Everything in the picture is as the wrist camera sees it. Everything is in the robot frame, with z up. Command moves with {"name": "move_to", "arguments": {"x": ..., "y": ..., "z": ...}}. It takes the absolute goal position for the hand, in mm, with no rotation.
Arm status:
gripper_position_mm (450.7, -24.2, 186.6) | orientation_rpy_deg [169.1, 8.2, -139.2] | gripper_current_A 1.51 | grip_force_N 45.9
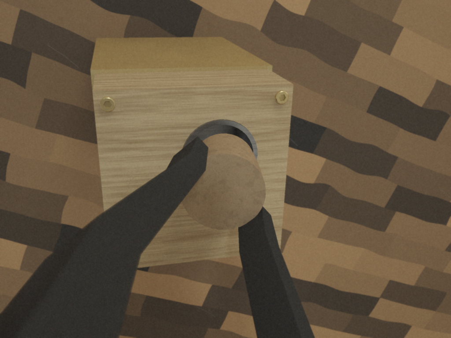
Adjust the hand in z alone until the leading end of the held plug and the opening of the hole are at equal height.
{"name": "move_to", "arguments": {"x": 450.7, "y": -24.2, "z": 178.0}}
